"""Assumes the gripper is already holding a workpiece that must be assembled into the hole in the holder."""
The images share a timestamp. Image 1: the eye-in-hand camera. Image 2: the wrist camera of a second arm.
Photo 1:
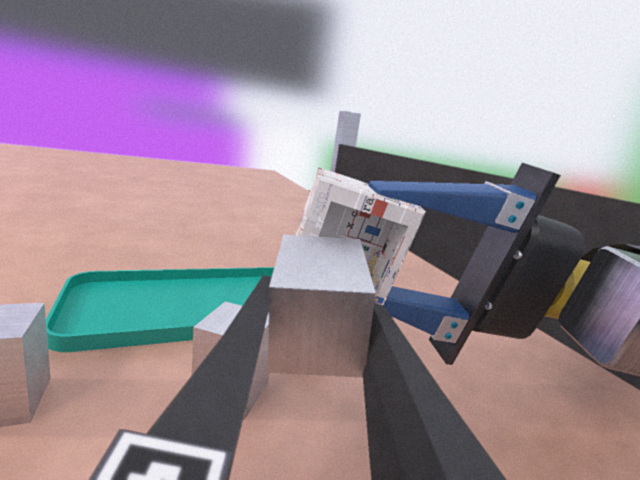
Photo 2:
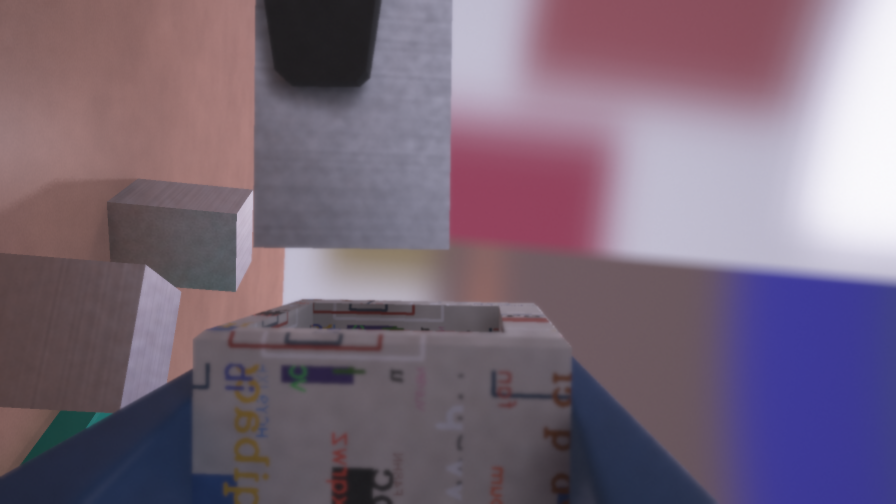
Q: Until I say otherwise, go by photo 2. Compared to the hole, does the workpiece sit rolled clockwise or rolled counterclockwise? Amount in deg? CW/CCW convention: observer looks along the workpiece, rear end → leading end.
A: 14.8° counterclockwise
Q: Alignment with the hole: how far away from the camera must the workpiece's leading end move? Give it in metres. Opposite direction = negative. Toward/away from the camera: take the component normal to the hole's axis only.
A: -0.017
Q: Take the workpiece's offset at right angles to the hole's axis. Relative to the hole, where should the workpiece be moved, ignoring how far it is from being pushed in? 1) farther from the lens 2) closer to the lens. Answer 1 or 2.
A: 2
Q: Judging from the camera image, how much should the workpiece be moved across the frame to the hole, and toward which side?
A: 8 mm toward the right
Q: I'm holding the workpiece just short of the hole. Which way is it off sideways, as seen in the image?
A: Left.
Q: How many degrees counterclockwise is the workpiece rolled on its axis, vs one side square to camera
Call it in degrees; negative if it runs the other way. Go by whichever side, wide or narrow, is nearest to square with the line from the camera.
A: 3.0
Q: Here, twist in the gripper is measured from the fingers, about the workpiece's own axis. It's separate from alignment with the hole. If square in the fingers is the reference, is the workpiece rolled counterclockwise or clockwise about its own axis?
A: Counterclockwise
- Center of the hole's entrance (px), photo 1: (355, 250)
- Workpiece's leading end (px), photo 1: (319, 271)
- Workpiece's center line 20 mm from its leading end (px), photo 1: (319, 292)
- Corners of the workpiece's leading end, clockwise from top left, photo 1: (283, 234), (360, 239), (352, 305), (281, 301)
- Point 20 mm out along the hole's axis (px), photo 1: (359, 267)
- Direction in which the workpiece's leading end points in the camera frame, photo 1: [0.00, -0.36, 0.93]
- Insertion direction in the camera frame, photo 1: [0.00, -0.36, 0.93]
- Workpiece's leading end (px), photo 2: (349, 247)
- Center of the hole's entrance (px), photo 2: (392, 315)
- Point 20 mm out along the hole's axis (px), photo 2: (393, 203)
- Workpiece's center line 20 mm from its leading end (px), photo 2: (350, 149)
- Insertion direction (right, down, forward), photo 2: [-0.01, 1.00, 0.02]
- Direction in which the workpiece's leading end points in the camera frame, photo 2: [-0.01, 1.00, 0.02]
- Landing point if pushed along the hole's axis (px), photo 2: (348, 305)
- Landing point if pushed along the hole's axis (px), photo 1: (319, 260)
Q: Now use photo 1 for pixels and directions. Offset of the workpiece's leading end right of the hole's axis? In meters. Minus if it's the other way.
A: -0.018
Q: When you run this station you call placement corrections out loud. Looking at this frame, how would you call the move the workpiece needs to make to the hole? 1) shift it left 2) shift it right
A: 2
